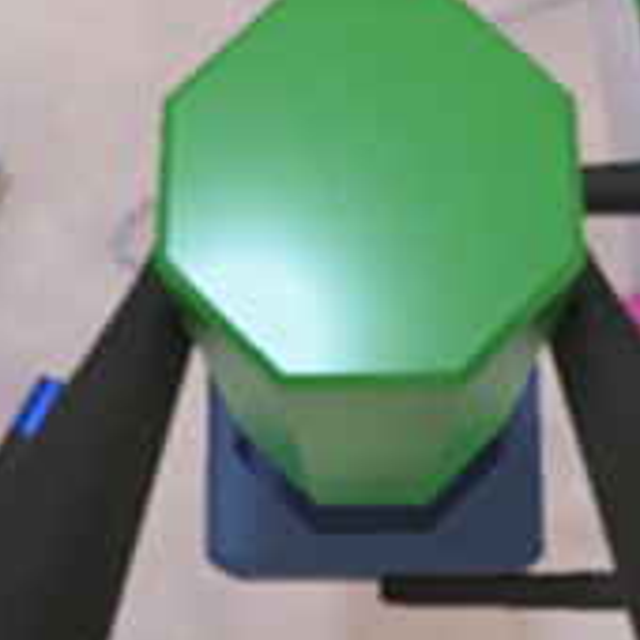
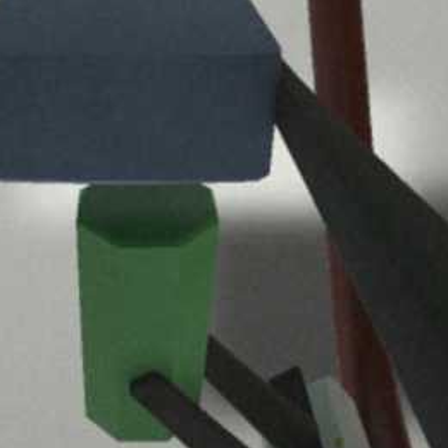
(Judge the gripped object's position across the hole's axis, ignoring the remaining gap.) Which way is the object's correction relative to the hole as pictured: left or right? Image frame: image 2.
Left

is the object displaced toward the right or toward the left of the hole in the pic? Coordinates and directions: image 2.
toward the right
